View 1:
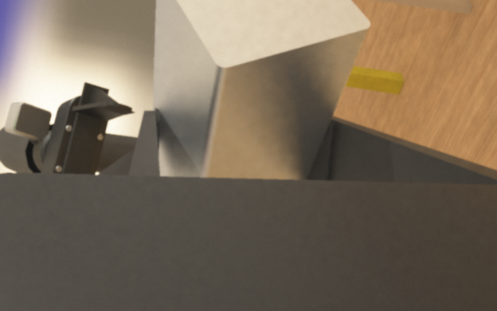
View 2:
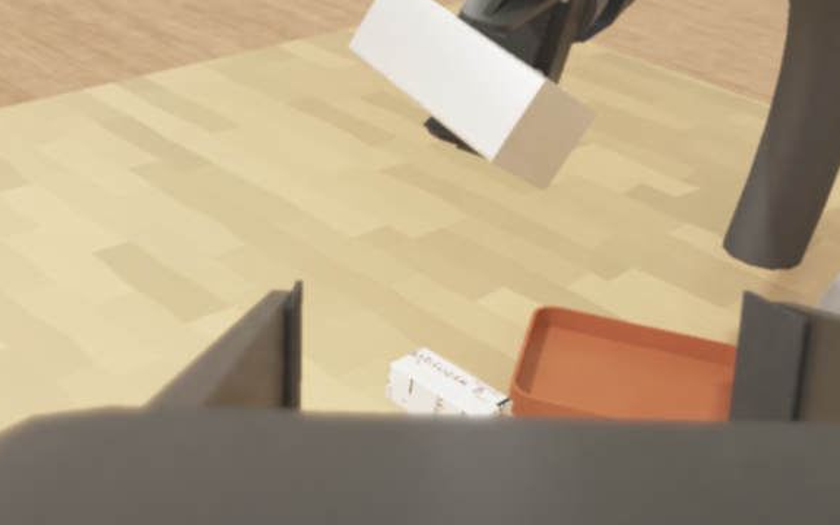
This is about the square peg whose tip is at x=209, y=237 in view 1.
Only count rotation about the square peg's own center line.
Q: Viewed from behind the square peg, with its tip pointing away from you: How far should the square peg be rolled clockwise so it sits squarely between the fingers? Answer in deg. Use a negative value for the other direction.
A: 22.1

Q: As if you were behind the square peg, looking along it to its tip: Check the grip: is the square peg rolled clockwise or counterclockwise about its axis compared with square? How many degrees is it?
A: Counterclockwise, 22.1°

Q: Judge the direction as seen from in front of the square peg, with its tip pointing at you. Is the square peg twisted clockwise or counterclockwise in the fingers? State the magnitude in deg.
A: Clockwise, 22.1°
